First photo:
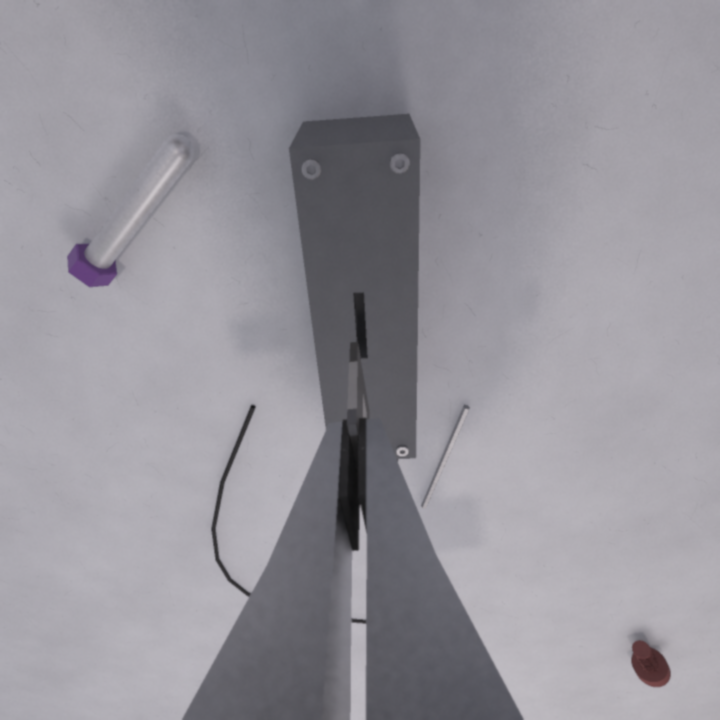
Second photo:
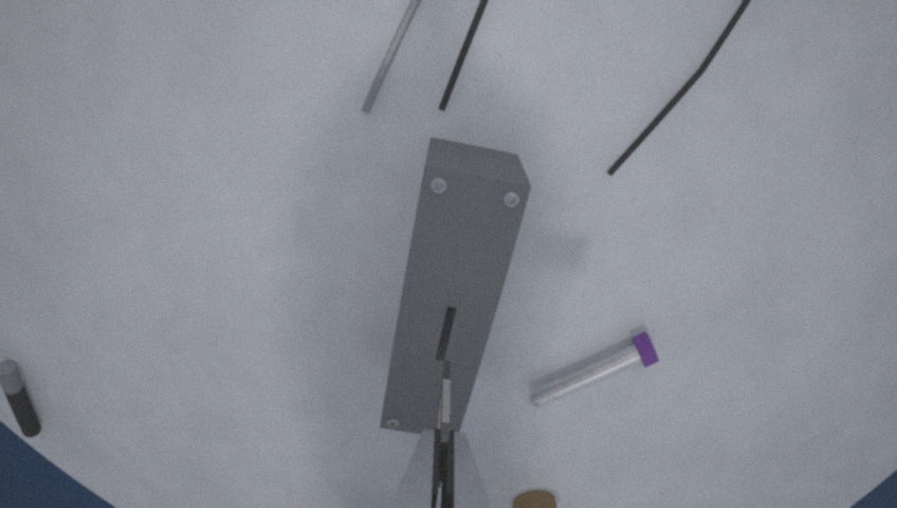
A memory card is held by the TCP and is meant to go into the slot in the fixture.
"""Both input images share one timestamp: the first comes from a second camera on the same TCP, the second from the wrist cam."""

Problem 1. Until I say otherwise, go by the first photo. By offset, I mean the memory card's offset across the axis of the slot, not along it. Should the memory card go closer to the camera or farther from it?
Farther
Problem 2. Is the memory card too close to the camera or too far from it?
Too close
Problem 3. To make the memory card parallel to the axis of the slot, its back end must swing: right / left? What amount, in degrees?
0°
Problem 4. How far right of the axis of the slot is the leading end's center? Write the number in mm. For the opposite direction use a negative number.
0
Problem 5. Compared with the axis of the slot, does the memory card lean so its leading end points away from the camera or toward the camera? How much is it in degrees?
0°
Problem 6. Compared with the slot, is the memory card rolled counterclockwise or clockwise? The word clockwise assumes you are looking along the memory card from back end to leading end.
Counterclockwise
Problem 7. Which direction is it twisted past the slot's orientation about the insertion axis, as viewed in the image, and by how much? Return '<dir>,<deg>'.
counterclockwise,5
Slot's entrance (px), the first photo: (360, 327)
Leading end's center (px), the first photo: (360, 377)
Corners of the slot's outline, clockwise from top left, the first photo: (353, 292), (364, 292), (367, 358), (357, 358)
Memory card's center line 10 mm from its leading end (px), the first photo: (359, 400)
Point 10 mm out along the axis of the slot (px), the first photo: (360, 343)
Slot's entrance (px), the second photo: (445, 334)
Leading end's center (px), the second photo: (443, 387)
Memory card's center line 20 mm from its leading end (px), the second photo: (441, 432)
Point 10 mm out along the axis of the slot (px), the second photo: (445, 351)
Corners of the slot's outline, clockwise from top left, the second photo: (447, 306), (456, 307), (443, 361), (434, 359)
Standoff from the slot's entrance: 28 mm
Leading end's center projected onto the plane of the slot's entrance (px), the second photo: (445, 336)
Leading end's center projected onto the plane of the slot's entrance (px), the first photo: (360, 324)
